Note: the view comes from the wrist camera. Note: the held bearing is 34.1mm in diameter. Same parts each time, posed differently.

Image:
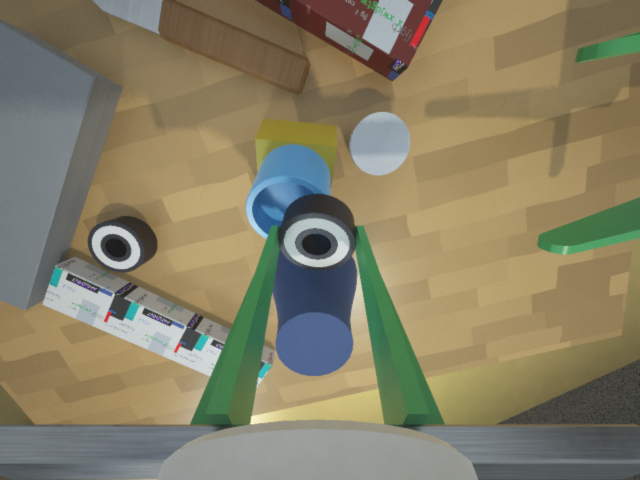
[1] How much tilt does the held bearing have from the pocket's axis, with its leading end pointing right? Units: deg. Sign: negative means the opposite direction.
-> 3
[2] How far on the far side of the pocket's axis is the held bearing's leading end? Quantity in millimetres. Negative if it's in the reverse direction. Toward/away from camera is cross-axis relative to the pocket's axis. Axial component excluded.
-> 1.9
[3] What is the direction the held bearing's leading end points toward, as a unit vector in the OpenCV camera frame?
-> [0.07, -0.65, 0.76]

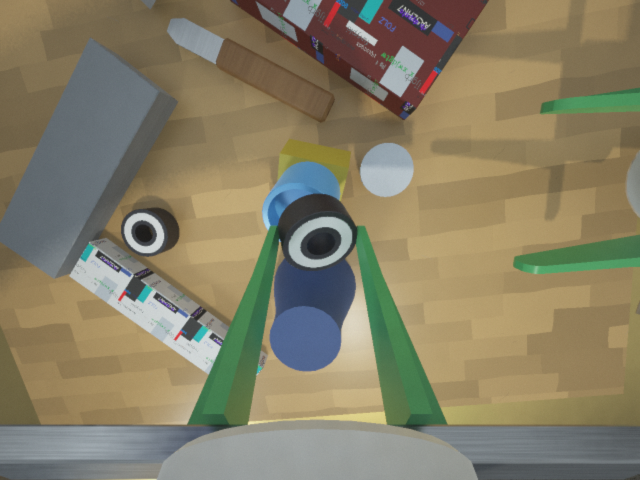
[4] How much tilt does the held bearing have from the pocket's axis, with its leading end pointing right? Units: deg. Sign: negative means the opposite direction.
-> -23
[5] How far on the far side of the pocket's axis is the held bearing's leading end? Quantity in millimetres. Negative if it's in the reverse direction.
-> -8.8
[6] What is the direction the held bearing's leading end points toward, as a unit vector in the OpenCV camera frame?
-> [-0.25, -0.62, 0.75]

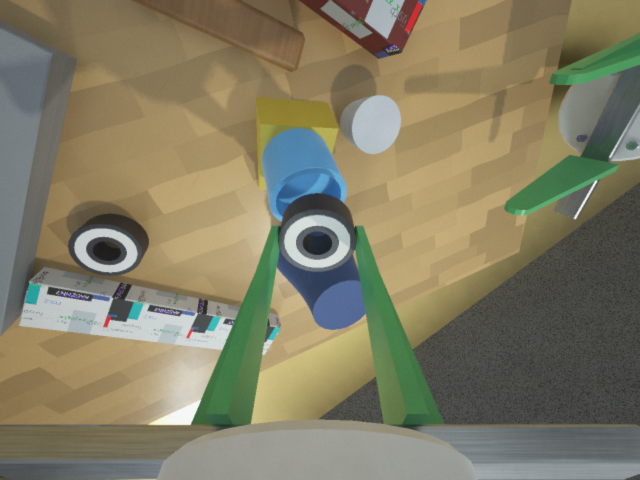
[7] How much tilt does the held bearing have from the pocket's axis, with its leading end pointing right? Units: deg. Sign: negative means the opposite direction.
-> 10
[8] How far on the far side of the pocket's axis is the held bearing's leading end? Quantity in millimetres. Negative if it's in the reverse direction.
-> 0.0
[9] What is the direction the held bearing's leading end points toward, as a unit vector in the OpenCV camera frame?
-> [0.00, -0.58, 0.81]

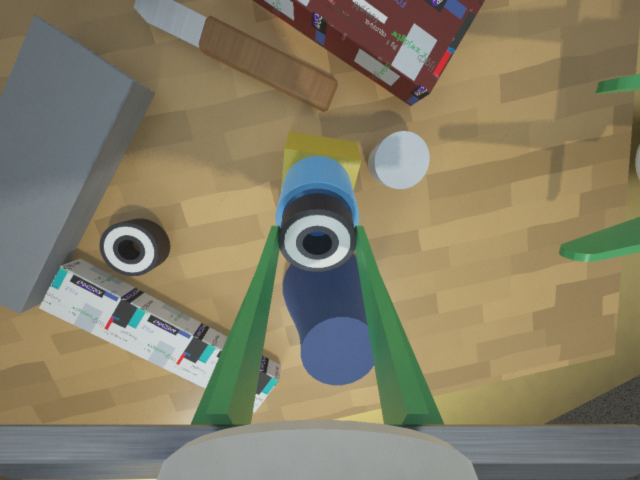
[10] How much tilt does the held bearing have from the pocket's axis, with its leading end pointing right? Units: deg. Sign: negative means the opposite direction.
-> 0
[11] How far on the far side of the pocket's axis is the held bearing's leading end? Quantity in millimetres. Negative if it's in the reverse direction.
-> 0.0
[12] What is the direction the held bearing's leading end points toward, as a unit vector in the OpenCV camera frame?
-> [0.00, -0.58, 0.81]

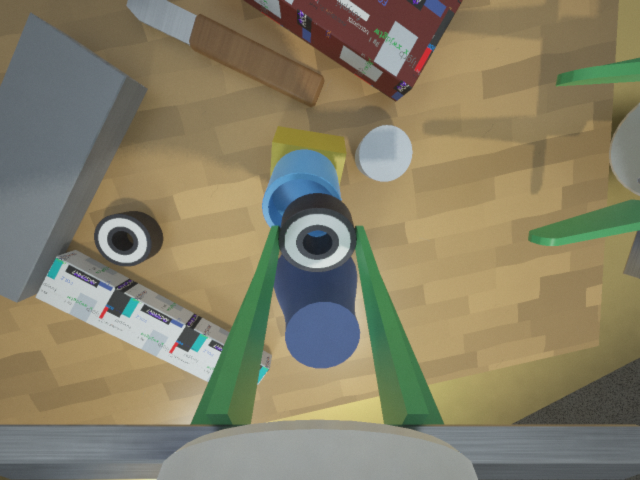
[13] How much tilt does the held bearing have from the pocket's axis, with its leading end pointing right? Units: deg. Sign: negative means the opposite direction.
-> -1
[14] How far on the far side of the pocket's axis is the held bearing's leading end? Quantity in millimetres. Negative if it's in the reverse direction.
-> 1.2
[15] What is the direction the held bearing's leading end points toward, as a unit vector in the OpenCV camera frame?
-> [-0.02, -0.55, 0.83]

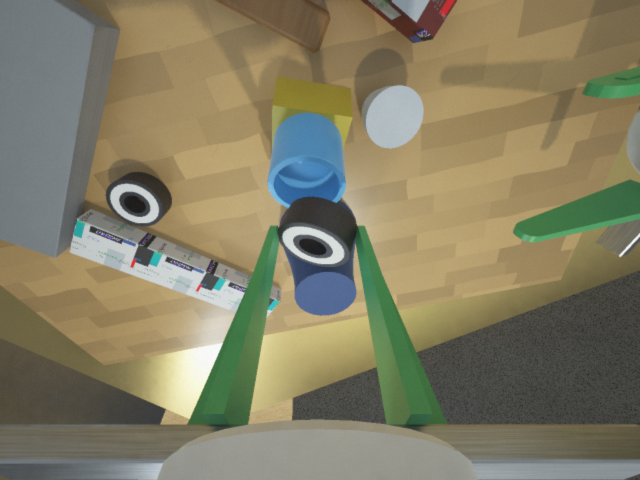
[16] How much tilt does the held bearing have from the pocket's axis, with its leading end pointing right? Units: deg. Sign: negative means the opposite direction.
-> 17
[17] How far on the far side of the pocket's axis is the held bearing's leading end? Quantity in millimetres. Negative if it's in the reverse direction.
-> -0.7
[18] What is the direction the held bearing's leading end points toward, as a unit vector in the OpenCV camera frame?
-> [0.30, -0.79, 0.53]

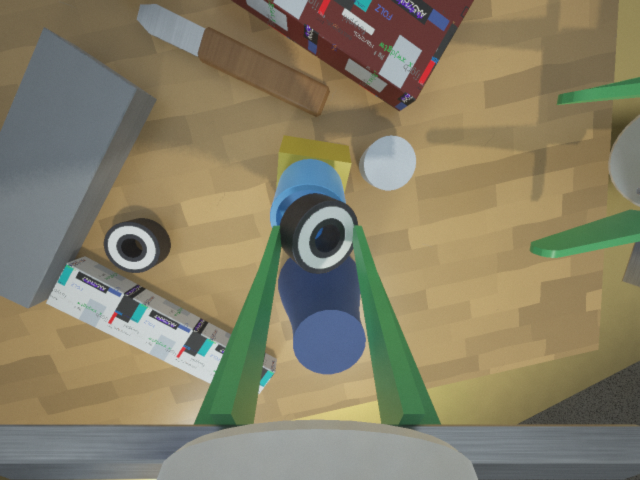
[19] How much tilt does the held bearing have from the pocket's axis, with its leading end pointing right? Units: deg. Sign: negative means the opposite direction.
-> -30
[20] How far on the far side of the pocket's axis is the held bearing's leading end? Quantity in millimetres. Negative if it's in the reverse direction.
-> -3.2
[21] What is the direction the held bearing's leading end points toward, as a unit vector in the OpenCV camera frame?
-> [-0.51, -0.33, 0.79]

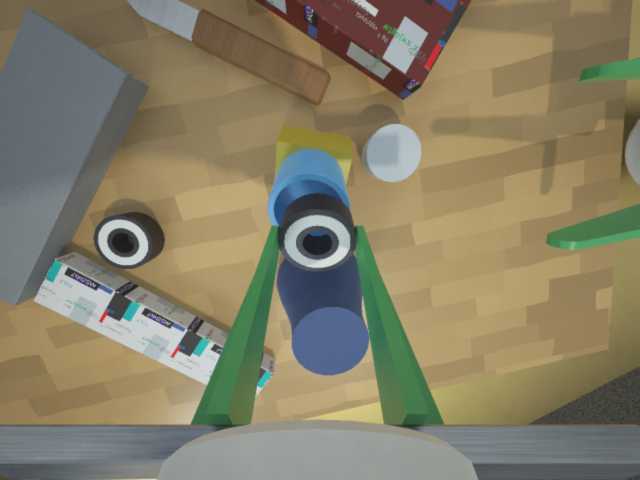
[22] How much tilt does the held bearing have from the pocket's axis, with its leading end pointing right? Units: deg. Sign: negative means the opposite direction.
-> 0
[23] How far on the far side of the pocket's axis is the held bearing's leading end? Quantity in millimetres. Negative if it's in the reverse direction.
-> 2.8
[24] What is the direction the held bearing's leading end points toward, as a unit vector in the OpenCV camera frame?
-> [0.00, -0.58, 0.81]
